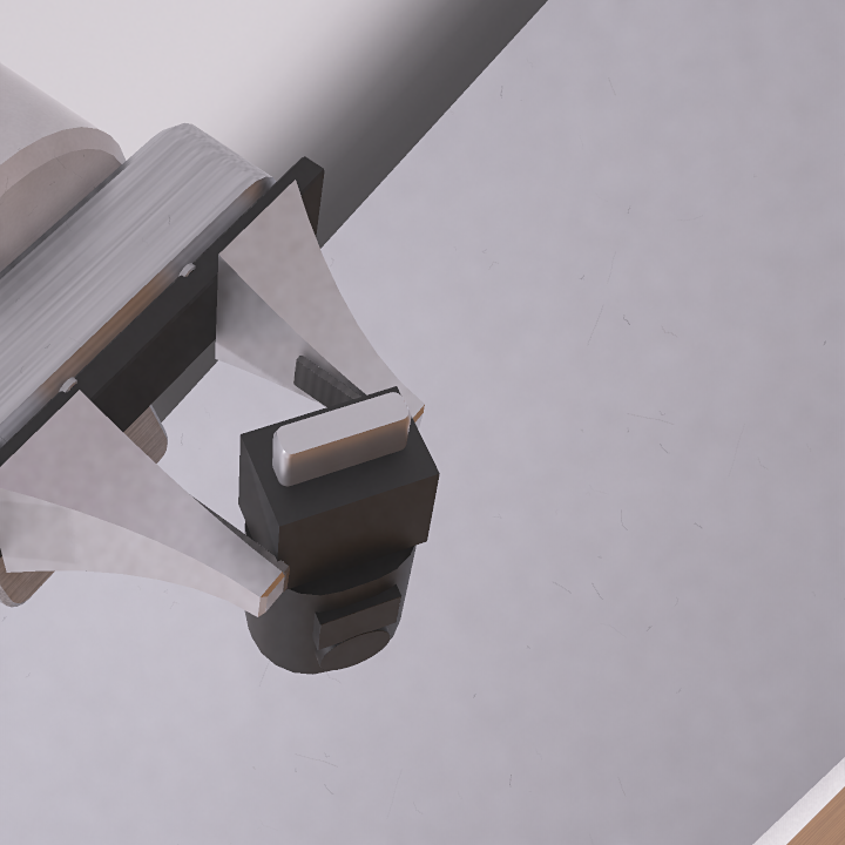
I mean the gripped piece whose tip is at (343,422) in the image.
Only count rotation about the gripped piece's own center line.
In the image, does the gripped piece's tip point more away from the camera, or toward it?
toward
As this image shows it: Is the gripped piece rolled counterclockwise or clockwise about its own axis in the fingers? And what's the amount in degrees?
clockwise, 32 degrees
